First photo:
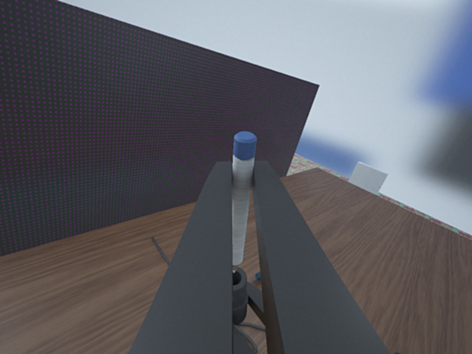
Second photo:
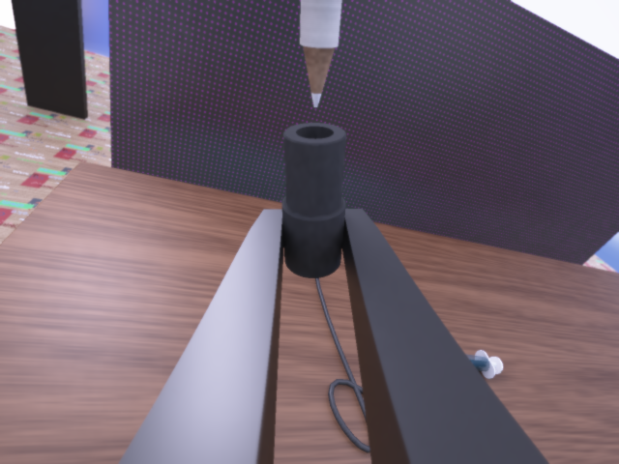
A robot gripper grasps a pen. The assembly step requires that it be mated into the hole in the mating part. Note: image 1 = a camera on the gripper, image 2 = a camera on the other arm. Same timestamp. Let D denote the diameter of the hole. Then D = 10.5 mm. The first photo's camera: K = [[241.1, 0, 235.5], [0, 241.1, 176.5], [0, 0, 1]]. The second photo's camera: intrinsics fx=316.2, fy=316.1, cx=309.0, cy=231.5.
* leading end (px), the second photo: (315, 106)
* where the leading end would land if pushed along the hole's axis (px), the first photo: (233, 277)
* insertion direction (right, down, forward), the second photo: [-0.01, 0.81, 0.59]
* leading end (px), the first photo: (234, 271)
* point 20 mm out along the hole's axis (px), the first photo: (233, 259)
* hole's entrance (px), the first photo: (233, 277)
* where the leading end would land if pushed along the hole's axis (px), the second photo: (315, 132)
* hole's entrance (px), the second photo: (314, 132)
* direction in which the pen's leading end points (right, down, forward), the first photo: [-0.05, 0.80, 0.60]
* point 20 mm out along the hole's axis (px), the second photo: (316, 49)
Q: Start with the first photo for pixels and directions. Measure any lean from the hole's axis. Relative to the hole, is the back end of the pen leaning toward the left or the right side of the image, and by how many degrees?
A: Toward the right side, 3 degrees
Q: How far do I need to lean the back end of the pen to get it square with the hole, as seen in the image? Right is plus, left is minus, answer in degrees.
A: -3°
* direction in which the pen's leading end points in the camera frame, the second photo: [-0.04, 0.79, 0.62]
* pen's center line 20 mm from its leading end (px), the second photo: (320, 14)
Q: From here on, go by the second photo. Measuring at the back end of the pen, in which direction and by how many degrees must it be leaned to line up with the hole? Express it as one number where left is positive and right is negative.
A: +2°
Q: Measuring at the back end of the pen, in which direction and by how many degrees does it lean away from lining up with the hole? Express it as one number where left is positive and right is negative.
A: -2°
